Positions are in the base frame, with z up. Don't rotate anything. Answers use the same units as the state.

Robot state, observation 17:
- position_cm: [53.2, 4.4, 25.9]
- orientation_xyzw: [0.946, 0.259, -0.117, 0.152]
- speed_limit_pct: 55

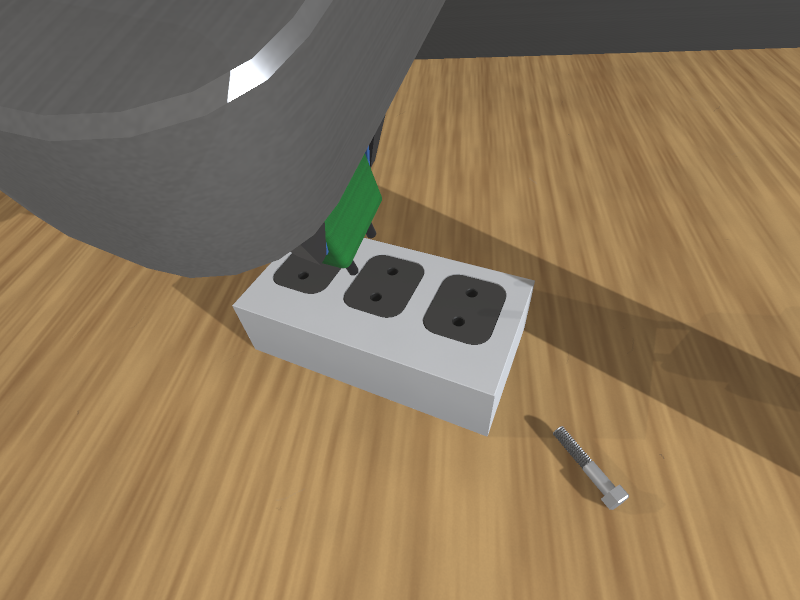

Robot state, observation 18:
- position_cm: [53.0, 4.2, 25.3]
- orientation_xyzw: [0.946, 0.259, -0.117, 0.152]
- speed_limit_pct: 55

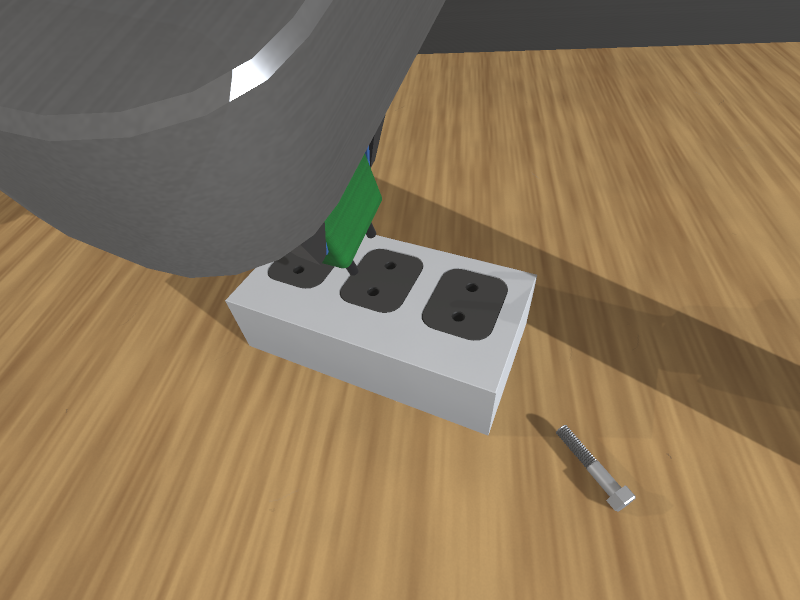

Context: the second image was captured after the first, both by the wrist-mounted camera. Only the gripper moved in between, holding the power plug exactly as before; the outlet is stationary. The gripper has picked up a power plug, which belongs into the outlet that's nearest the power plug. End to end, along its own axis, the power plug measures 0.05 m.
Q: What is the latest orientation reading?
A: [0.946, 0.259, -0.117, 0.152]
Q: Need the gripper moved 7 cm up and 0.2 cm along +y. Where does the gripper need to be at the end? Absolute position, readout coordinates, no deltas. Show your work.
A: Now at [53.0, 4.2, 25.3]
Move by [0.0, 0.2, 7.0]
x: 53.0 + 0.0 = 53.0
y: 4.2 + 0.2 = 4.4
z: 25.3 + 7.0 = 32.3
Answer: [53.0, 4.4, 32.3]
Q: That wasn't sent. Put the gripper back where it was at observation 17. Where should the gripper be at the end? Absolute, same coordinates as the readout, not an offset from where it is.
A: [53.2, 4.4, 25.9]
